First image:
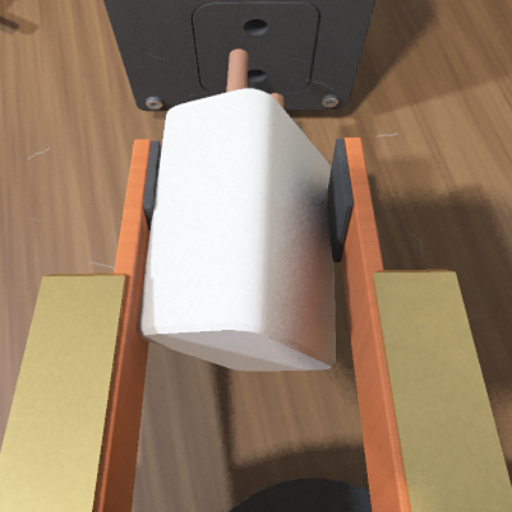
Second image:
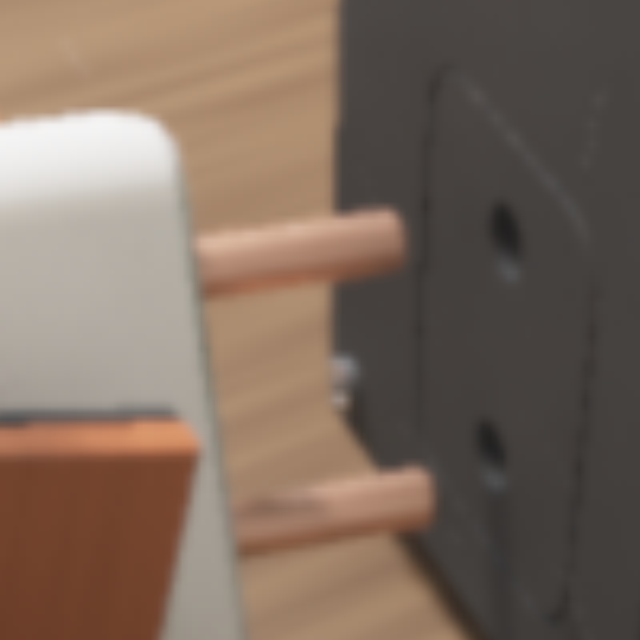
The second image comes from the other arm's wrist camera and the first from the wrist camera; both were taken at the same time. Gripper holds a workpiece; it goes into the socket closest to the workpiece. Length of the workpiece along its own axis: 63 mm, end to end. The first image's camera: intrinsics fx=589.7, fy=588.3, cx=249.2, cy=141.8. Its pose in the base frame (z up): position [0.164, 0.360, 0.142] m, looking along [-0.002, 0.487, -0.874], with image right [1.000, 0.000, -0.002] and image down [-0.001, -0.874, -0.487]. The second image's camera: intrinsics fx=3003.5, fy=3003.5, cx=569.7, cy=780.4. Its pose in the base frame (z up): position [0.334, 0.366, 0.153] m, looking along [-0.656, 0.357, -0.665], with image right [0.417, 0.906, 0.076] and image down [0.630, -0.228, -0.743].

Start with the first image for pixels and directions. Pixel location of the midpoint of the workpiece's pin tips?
(258,76)
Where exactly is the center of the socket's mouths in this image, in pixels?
(255,53)
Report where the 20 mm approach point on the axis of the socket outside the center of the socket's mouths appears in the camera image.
(257,123)
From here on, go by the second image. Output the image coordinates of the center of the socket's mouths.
(498,350)
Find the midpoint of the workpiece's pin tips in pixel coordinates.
(414,370)
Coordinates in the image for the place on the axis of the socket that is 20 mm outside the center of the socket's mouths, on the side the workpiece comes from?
(246,400)
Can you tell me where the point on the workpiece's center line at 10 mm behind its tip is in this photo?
(285,391)
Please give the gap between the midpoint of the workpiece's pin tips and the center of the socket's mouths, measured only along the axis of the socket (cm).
0.7 cm
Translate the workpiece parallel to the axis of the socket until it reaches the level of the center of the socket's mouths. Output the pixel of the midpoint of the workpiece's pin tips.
(501,353)
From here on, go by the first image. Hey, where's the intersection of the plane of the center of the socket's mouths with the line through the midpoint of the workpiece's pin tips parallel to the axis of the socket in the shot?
(257,52)
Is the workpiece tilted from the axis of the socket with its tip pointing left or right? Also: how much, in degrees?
right, 3 deg
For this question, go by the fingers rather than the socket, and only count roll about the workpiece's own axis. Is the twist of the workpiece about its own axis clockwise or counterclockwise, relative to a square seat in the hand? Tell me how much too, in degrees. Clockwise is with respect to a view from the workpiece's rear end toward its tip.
counterclockwise, 27 deg
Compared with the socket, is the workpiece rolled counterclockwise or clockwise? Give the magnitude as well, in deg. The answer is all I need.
counterclockwise, 27 deg
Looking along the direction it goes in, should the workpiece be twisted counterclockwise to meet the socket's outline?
No.
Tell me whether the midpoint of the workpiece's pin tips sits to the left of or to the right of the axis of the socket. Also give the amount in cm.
0.0 cm
